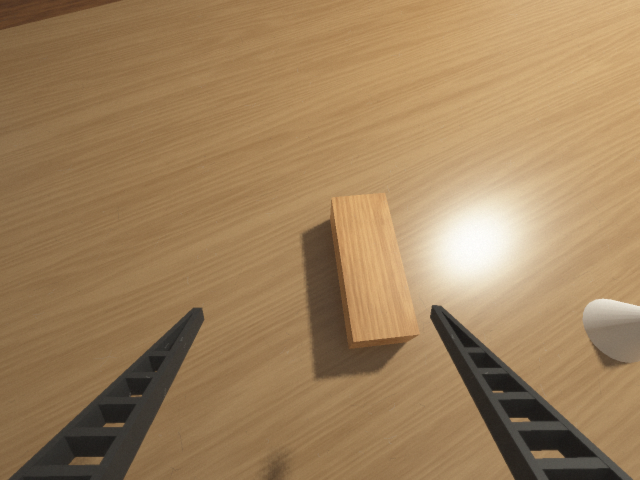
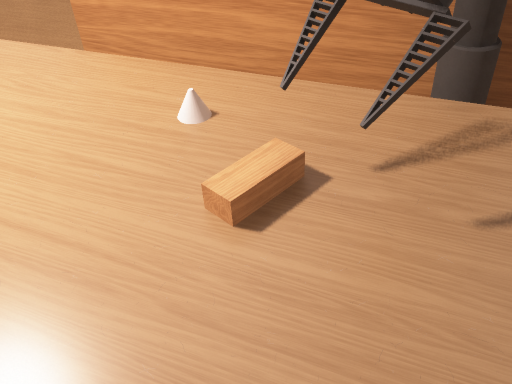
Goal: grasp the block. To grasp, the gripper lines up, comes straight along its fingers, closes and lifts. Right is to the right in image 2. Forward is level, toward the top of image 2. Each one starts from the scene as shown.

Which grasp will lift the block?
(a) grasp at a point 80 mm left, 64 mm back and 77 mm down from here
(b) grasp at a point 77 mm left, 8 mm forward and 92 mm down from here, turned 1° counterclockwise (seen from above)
(b)

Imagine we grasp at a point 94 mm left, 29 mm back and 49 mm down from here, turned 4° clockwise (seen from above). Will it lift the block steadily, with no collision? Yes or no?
No

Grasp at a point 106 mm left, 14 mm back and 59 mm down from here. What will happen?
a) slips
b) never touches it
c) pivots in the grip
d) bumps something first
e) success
b
